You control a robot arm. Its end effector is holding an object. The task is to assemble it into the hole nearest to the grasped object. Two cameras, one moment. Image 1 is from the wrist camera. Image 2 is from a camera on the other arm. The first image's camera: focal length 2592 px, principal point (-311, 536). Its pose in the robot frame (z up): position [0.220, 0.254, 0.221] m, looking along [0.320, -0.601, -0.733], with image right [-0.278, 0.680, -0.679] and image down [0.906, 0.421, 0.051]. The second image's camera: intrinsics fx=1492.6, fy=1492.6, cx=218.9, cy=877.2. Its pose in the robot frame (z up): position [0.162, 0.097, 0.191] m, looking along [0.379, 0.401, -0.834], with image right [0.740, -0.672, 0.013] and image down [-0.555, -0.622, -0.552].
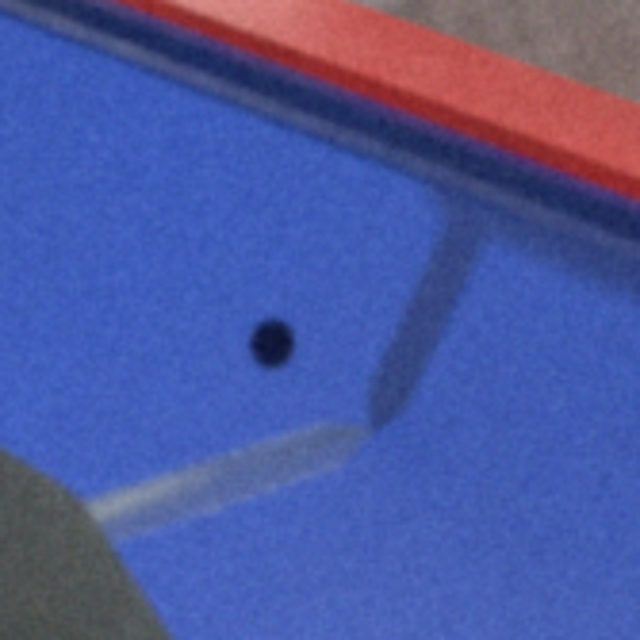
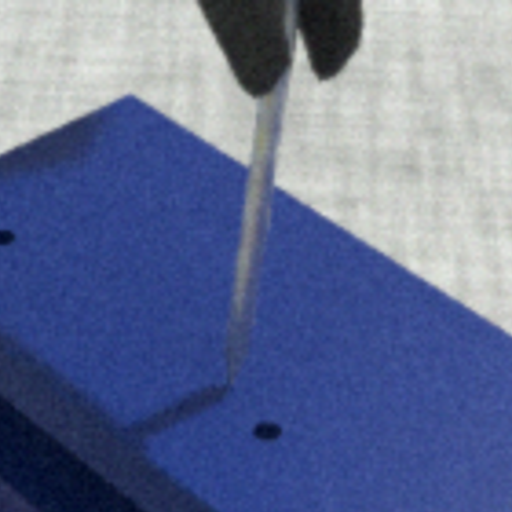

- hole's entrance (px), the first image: (272, 343)
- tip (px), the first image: (370, 431)
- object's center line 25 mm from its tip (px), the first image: (101, 520)
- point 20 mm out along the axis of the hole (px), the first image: (73, 342)
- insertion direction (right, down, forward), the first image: [0.68, -0.05, 0.73]
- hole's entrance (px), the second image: (267, 431)
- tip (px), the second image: (231, 383)
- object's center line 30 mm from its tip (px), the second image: (275, 82)
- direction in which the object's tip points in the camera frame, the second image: [-0.13, 0.64, 0.76]
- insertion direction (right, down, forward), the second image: [-0.01, 0.55, 0.83]
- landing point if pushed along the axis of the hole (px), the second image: (231, 385)
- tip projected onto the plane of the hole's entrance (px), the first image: (371, 431)
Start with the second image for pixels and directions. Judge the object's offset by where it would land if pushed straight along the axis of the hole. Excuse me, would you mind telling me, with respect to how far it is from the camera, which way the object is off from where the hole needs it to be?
Too far from the camera
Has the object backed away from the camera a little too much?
Yes
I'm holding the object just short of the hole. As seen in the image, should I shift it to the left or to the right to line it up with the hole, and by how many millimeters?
To the right, 3.8 mm
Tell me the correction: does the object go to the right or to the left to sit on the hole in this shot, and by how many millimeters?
To the right, 3.8 millimeters
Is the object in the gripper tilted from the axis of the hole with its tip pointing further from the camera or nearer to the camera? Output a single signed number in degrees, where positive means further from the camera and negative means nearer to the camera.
-7
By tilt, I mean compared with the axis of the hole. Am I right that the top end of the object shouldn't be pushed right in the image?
Yes
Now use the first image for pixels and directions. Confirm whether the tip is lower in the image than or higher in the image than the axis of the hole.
lower
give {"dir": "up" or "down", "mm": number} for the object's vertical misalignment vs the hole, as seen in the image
{"dir": "down", "mm": 5.1}
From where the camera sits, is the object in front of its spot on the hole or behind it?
in front
